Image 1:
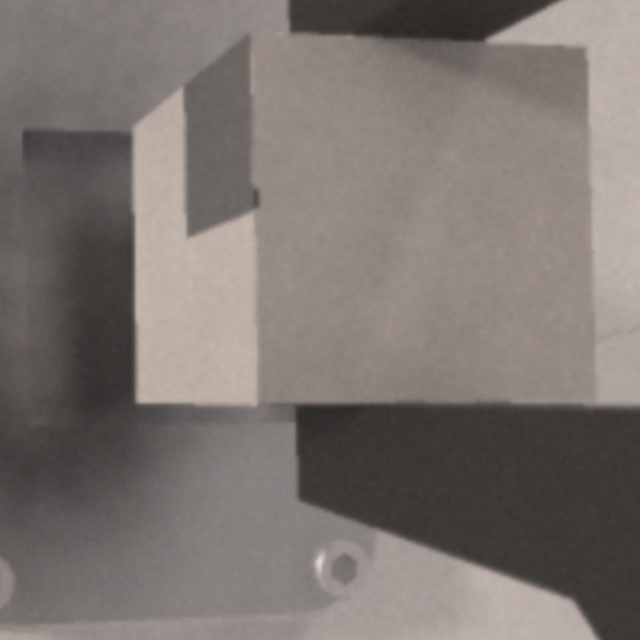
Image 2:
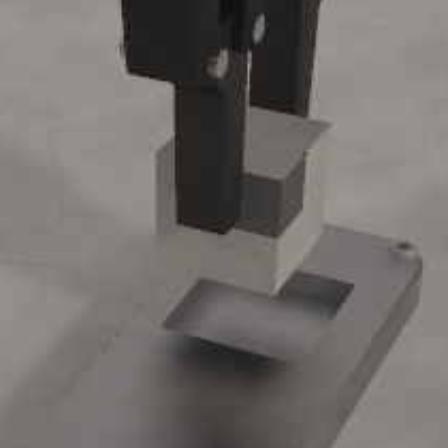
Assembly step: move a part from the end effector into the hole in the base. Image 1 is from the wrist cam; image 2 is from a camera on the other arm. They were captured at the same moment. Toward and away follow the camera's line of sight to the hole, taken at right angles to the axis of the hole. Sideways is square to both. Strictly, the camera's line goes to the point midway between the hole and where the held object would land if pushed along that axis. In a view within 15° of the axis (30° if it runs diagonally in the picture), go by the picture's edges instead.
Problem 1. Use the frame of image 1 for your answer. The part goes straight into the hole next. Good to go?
No. Tilt the part's tail end 2° toward the top of the picture, pivoting on its leading end. Shift the part 2.3 mm toward the top of the picture and 4.5 mm to the near side. Then slide it straight in.
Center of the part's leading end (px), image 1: (265, 265)
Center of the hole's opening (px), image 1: (169, 277)
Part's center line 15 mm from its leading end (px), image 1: (353, 241)
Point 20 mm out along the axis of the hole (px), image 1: (255, 241)
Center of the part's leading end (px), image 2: (239, 250)
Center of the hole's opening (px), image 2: (259, 305)
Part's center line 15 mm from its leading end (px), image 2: (243, 182)
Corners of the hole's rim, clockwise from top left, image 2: (221, 251), (356, 284), (301, 365), (160, 326)
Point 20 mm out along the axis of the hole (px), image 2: (263, 220)
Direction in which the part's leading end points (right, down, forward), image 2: [0.01, 0.76, 0.65]
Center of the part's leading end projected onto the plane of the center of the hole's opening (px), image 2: (238, 298)
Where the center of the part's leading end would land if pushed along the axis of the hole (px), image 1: (216, 283)
